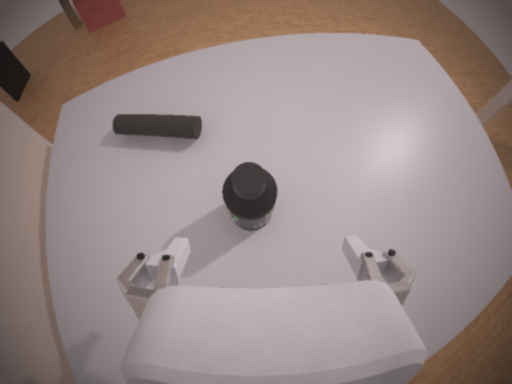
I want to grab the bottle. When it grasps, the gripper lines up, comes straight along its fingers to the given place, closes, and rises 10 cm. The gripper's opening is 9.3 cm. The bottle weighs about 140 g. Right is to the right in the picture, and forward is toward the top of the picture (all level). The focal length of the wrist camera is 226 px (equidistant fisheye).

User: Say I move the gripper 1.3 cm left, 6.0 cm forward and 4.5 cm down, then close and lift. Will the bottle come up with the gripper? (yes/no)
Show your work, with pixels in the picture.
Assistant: Open fingertips: (194, 179) and (302, 178)
Their height above the table: 10.2 cm
Way in: clear.
The fingers overlap it by 1.5 cm from their tips.
Width at the pads: 2.7 cm
Once gripped, the pads press on it head-on.
Weight: about 140 g
Center of mass: (250, 199)
The pads can hold that.
Answer: yes

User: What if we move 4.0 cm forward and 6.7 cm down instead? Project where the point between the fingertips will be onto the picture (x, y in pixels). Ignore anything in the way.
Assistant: (263, 208)

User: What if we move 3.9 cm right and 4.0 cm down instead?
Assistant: (315, 249)
